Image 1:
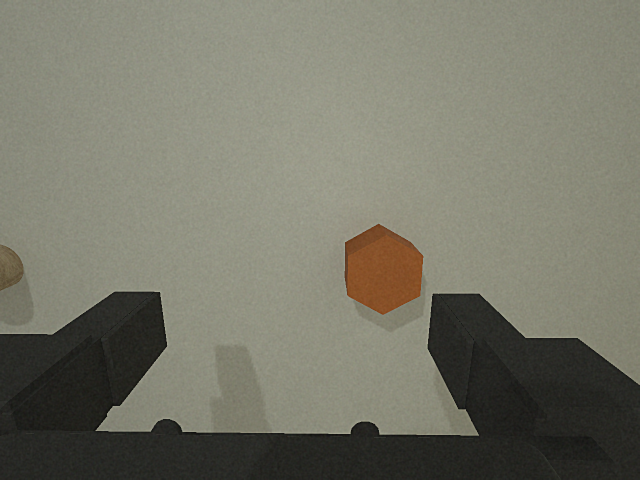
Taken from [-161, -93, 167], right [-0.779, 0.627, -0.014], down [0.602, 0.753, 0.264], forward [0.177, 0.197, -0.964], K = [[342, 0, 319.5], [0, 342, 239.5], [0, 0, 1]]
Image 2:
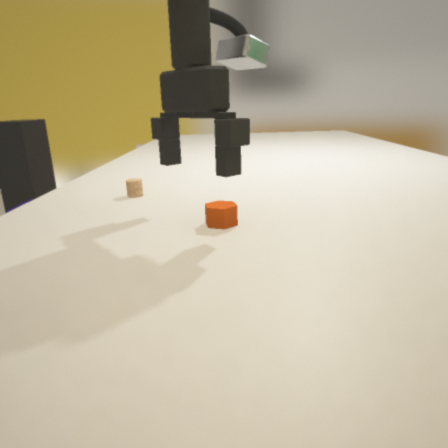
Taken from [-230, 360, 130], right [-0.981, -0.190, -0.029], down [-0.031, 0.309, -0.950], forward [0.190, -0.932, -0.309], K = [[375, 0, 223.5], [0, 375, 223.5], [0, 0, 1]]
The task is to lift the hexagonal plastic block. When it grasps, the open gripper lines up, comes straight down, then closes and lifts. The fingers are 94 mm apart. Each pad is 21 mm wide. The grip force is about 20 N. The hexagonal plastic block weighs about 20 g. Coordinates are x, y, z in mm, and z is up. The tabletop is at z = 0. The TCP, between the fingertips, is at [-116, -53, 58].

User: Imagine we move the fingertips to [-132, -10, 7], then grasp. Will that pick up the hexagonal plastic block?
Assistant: No

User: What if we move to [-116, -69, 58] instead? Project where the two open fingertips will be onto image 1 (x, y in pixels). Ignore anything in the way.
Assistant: [132, 287] and [404, 289]

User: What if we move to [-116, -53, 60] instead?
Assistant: [161, 322] and [431, 324]

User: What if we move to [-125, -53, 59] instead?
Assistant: [180, 306] and [450, 307]
